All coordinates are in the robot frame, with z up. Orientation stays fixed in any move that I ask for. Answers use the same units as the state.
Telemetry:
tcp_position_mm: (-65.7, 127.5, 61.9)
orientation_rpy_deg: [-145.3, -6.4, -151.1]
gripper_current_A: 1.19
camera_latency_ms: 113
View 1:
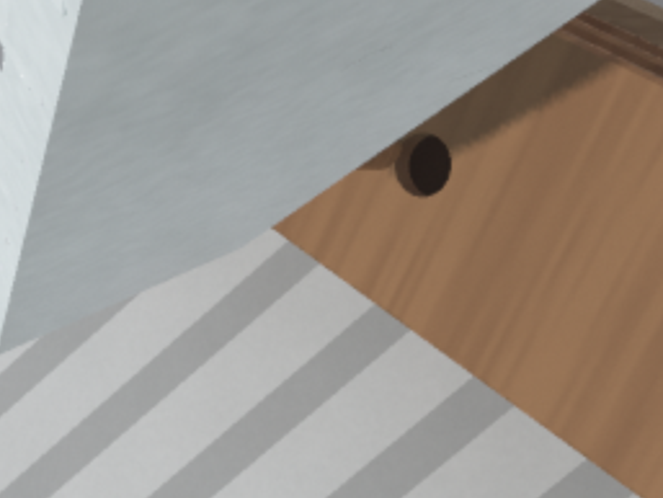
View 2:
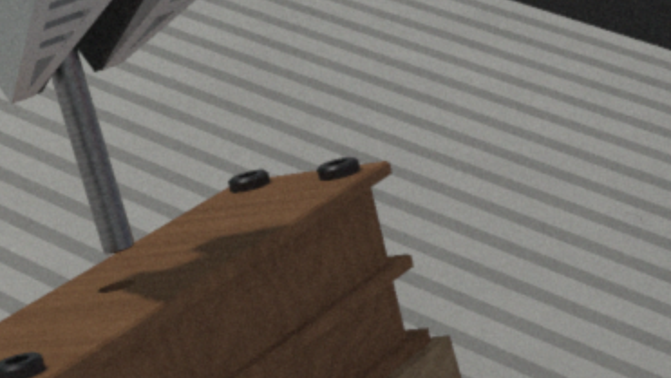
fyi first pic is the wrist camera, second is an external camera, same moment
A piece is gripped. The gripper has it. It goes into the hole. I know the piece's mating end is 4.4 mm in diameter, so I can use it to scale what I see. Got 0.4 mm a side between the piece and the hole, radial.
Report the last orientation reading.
[-145.3, -6.4, -151.1]
